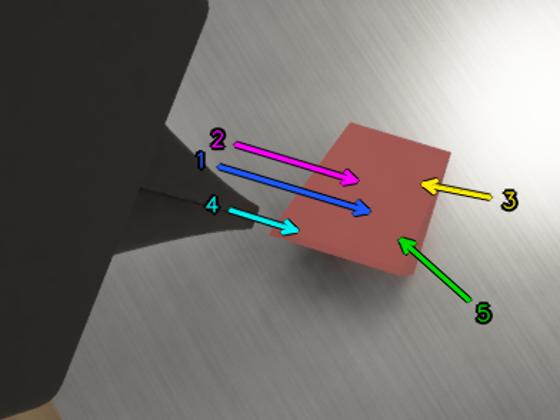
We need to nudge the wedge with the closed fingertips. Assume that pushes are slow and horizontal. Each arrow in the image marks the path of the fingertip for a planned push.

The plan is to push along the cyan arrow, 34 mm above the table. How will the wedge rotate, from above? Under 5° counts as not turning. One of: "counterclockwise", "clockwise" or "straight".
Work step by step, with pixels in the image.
The push goes from [230, 210] to [295, 230].
In the image, it goes mostly right.
The center of mass is at [369, 211]. Projected to the push's height, it's at [360, 204].
The push's line passes below the center of mass.
Pushing right, below the center of mass, turns it counterclockwise.
Answer: counterclockwise
